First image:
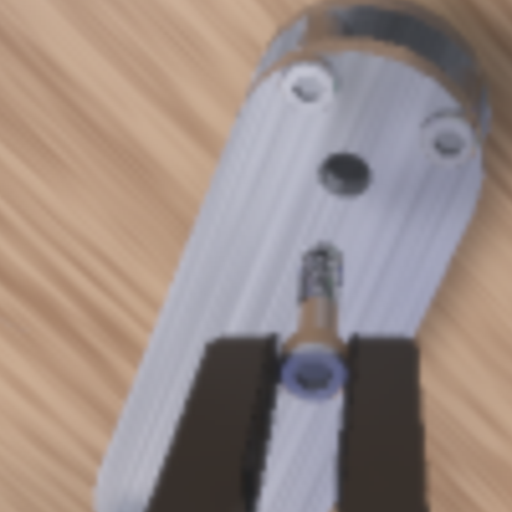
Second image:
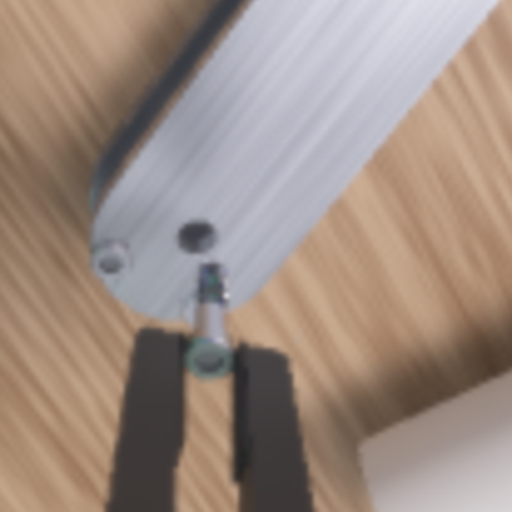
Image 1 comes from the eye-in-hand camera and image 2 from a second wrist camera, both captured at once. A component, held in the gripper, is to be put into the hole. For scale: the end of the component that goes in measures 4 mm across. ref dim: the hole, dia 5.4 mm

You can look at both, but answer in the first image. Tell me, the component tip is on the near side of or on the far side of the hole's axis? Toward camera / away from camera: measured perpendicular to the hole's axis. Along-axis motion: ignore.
far side
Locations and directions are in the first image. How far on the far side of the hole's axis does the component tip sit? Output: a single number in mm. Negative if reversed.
2.4
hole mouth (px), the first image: (344, 175)
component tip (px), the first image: (322, 258)
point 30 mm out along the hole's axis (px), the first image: (298, 351)
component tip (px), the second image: (212, 273)
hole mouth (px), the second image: (196, 237)
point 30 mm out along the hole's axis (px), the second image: (215, 377)
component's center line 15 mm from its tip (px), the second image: (209, 343)
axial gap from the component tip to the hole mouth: 11.9 mm
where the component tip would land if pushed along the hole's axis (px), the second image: (205, 223)
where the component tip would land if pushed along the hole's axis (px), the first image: (339, 195)
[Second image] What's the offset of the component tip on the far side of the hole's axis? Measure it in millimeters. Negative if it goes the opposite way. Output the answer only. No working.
-2.0
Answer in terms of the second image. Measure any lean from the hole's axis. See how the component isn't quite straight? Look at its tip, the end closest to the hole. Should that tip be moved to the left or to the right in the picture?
Left
